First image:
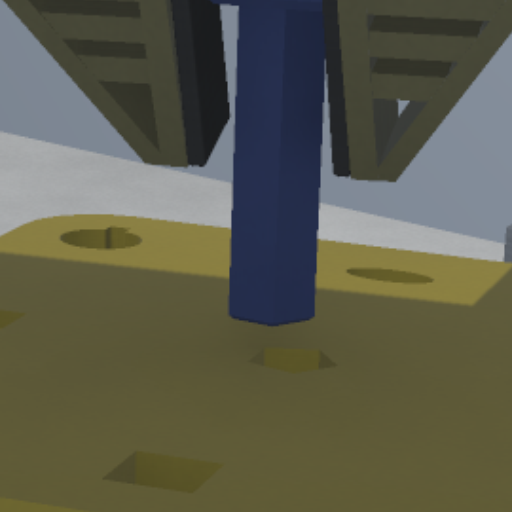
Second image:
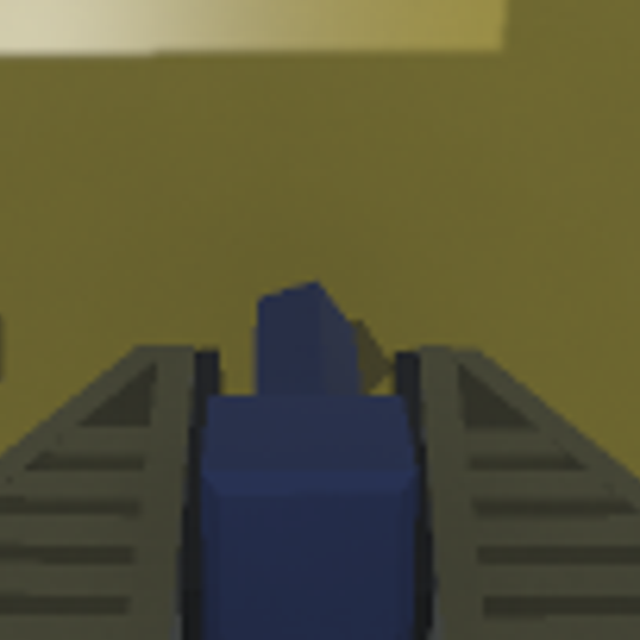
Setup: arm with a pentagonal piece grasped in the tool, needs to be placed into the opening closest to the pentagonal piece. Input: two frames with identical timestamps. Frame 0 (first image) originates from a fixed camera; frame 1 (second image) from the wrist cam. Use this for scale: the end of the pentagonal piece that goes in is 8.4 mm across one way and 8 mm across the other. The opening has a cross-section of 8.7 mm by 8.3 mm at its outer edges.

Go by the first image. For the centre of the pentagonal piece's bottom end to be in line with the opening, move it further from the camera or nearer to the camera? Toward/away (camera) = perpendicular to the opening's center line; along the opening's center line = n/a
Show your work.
The first image: leading end at (270, 316), opening at (292, 359)
The second image: leading end at (300, 326), opening at (341, 365)
Let g be the gap along the axis, d the offset away from the first image's camera, and s the offset to the right in the first image
s ≈ -2.4 mm
In the first image it looks 4.1 mm out along the axis: 0.96 g + 0.29 d = 4.1
In the second image it looks -3.7 mm out along the axis: 0.36 g - 0.93 d - 0.09 s = -3.7
Solving: g = 2.7 mm, d = 5.3 mm
=> Nearer
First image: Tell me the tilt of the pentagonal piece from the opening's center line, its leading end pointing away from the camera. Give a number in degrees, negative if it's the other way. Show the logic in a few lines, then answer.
Leading end at (270, 316)
20 mm back along its center line: (278, 114)
If it were straight, that would be at (280, 114)
The difference has a component of 0.7 px further from the camera
At about 1.97 px/mm, that's 0.7 / 1.97 = 0.4 mm
Its tail end leans asin(0.4 / 20) = 1° that way, so its leading end points nearer to the camera
=> -1
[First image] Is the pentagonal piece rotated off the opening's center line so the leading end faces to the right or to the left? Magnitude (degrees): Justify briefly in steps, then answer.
Leading end at (270, 316)
20 mm back along its center line: (278, 114)
If it were straight, that would be at (280, 114)
The difference has a component of 2.3 px to the left
At about 10.46 px/mm, that's 2.3 / 10.46 = 0.2 mm
Its tail end leans asin(0.2 / 20) = 1° that way, so its leading end points to the right
=> 1° right
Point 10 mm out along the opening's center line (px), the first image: (298, 258)
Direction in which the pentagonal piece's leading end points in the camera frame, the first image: [-0.04, 0.96, 0.29]
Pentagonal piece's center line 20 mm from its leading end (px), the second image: (303, 416)
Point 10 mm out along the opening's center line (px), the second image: (347, 410)
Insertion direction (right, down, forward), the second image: [-0.06, -0.31, 0.95]
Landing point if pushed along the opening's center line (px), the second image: (299, 315)
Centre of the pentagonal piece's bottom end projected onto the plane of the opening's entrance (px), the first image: (269, 343)
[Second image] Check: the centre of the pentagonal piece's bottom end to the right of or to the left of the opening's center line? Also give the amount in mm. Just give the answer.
3.1 mm left
